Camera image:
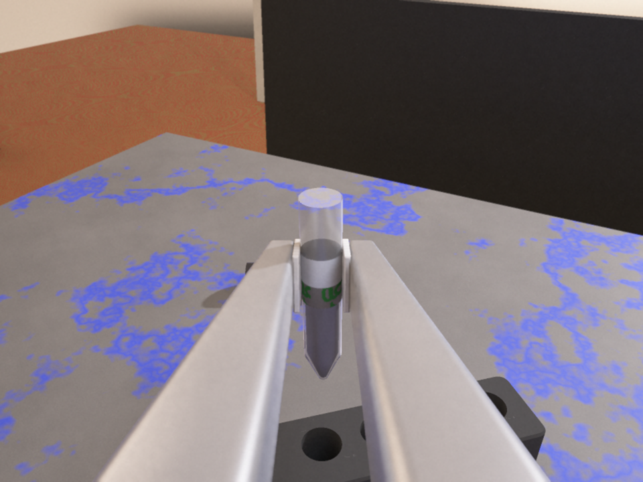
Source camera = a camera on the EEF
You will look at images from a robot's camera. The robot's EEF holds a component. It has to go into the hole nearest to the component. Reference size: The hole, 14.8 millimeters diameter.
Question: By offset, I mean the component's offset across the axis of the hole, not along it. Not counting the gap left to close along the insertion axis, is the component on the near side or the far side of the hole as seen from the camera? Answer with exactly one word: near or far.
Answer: near

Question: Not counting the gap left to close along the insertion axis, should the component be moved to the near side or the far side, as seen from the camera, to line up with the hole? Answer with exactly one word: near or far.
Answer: far

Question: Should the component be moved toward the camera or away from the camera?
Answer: away from the camera

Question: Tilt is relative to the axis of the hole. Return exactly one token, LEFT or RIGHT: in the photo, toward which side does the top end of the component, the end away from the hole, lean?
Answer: LEFT
